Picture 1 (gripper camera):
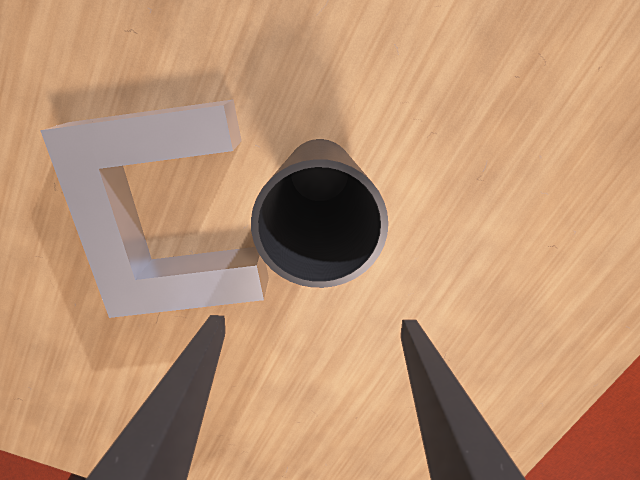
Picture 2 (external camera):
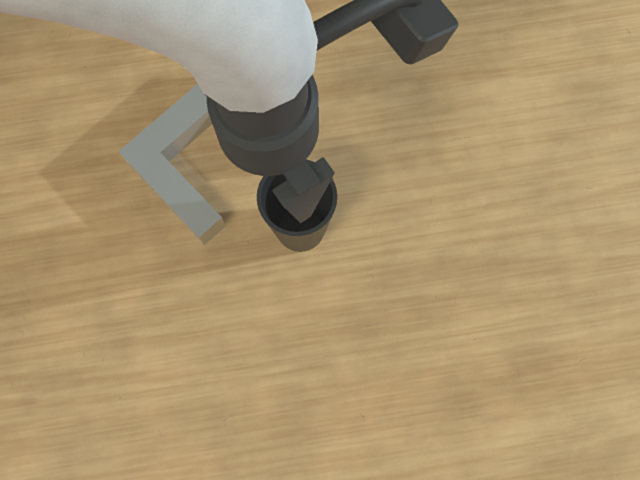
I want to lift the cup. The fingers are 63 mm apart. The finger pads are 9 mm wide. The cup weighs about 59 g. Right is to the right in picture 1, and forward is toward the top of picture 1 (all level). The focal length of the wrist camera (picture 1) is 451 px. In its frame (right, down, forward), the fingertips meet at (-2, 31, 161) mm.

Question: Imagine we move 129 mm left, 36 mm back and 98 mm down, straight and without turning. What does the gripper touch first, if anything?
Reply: Nothing

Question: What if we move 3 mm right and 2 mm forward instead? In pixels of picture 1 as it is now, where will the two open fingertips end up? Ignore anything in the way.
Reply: (234, 319) and (411, 323)

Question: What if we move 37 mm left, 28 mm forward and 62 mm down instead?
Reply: (166, 196) and (303, 199)
